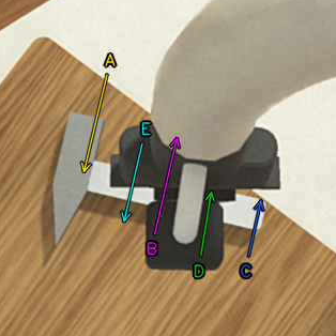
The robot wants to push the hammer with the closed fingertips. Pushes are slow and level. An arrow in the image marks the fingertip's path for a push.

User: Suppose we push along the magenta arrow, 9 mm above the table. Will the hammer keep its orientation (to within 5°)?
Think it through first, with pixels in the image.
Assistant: The push goes from (154, 234) to (176, 138).
In the image, it goes mostly up.
The center of mass is at (84, 169).
The push's line passes right of the center of mass.
Pushing up, right of the center of mass, turns it counterclockwise.
Answer: No
